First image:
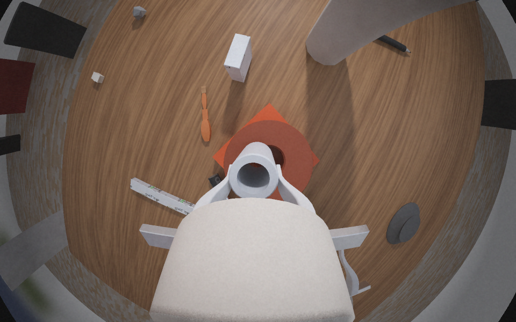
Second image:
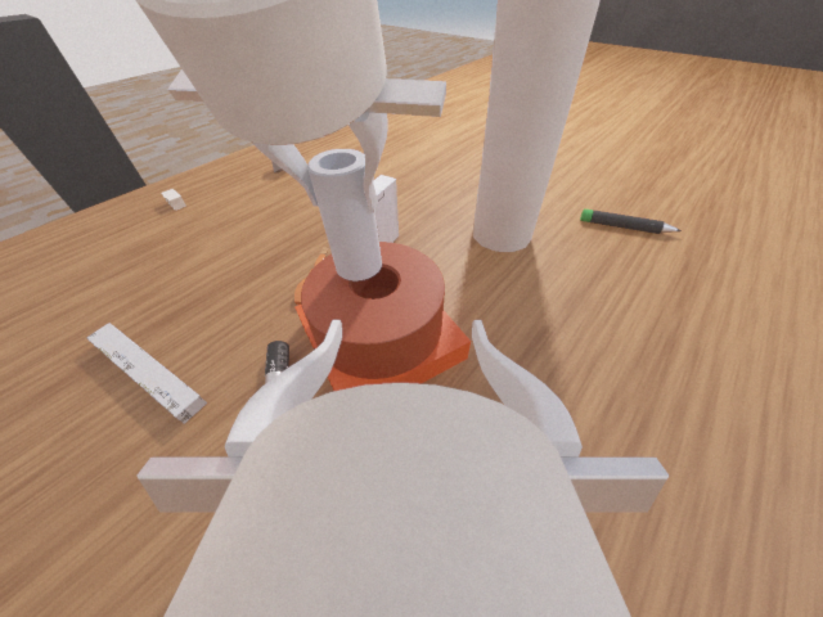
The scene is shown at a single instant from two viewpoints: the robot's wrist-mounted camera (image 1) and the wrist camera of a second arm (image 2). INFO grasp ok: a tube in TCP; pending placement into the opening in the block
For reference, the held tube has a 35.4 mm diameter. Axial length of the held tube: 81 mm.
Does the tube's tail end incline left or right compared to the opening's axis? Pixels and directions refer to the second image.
left
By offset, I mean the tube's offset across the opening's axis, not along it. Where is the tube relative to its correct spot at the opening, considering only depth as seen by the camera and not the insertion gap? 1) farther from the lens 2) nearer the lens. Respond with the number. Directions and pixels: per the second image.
1
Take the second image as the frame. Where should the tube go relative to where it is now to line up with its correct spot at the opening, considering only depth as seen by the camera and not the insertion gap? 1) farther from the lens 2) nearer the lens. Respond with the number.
2
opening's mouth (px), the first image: (268, 161)
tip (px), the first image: (257, 157)
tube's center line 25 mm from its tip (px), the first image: (256, 162)
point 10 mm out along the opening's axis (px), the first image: (269, 163)
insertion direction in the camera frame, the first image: [0.00, -0.19, 0.98]
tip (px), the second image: (359, 264)
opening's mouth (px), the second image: (374, 280)
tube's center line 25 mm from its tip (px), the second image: (353, 238)
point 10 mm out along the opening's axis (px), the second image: (373, 270)
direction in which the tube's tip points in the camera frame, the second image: [0.05, 0.67, 0.74]
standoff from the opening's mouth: 7.7 mm
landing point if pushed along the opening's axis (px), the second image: (360, 272)
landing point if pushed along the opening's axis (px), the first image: (257, 156)
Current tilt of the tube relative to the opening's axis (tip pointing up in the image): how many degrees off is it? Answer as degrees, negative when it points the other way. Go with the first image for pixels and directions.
0
